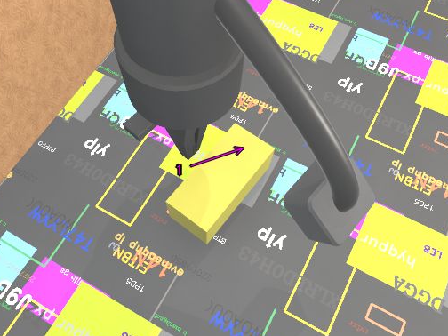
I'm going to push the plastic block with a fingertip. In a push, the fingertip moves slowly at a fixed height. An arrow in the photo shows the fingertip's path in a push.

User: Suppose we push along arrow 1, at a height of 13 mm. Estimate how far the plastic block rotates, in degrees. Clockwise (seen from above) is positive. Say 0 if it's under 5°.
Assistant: 20
